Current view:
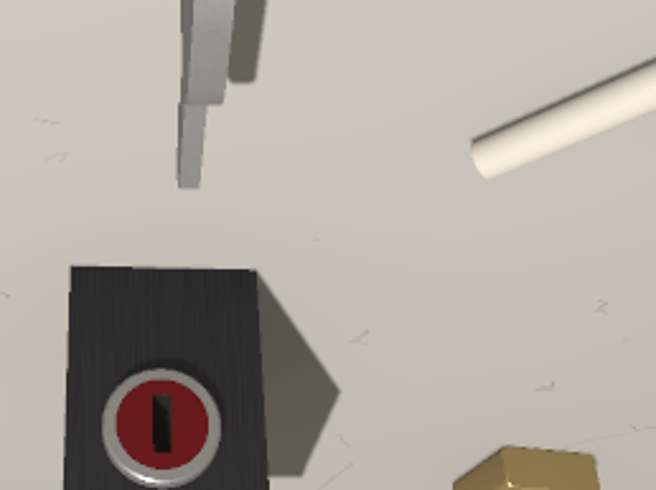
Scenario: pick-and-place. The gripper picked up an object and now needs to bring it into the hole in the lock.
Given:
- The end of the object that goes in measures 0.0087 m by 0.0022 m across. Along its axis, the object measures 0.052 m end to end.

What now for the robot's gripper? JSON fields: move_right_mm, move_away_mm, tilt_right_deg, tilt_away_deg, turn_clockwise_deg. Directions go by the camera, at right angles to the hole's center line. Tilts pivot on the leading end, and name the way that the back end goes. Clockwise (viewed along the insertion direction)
{"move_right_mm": 2.7, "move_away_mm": -1.6, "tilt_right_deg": 3, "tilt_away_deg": 1, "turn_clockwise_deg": 0}
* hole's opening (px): [162, 423]
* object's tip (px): [186, 169]
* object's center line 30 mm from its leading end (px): [199, 5]
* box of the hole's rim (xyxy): [152, 394, 172, 452]
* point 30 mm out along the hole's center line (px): [177, 344]
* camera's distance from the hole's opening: 21.7 cm
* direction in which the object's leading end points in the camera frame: [-0.02, 0.58, 0.82]
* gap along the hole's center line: 0.0730 m
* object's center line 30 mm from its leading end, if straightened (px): [214, 4]
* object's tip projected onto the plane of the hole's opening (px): [147, 410]
